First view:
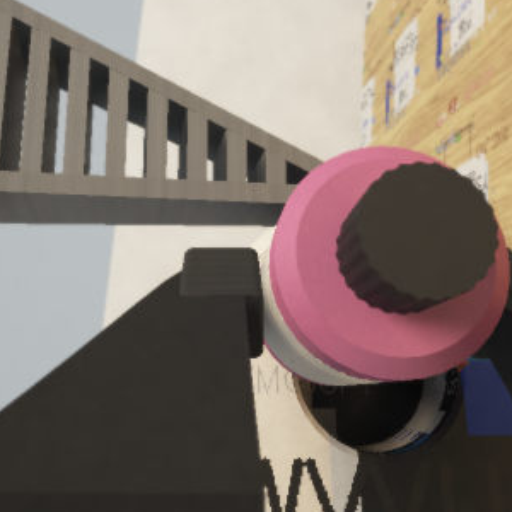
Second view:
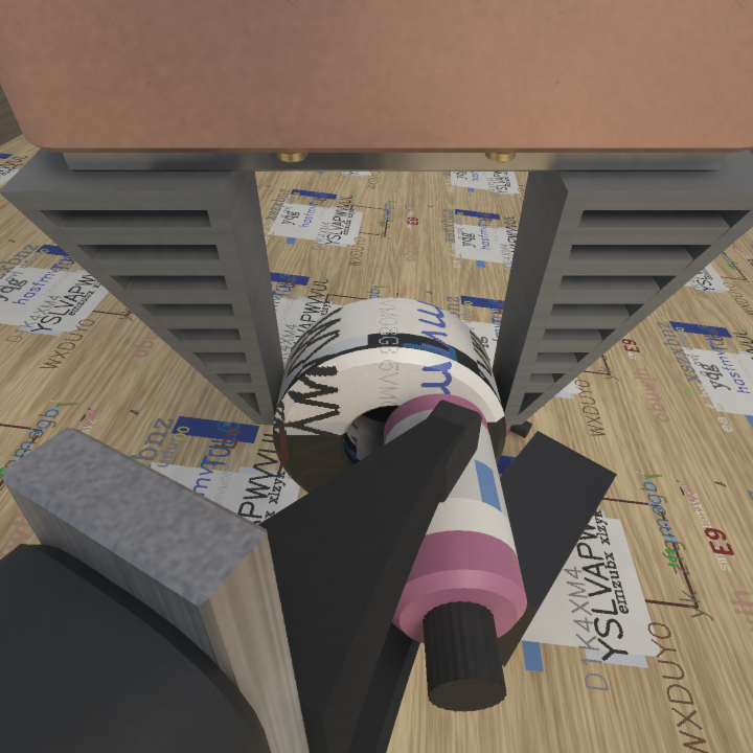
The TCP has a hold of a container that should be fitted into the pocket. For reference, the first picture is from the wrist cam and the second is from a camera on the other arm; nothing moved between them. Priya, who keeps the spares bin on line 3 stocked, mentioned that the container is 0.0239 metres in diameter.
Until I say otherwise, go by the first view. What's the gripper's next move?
Move the container 7.3 mm to the right and 9.3 mm toward the bottom of the picture. Then push it straight in.
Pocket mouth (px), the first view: (377, 368)
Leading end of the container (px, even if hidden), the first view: (327, 306)
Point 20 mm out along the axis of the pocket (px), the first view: (407, 363)
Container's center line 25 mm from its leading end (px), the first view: (356, 284)
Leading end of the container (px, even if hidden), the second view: (434, 426)
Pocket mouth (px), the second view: (394, 446)
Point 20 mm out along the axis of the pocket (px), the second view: (396, 512)
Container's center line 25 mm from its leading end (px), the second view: (445, 514)
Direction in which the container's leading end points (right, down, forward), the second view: [0.00, -0.63, 0.78]
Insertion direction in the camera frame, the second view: [0.00, -0.61, 0.79]
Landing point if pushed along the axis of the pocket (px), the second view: (434, 424)
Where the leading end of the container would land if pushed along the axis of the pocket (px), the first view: (327, 306)
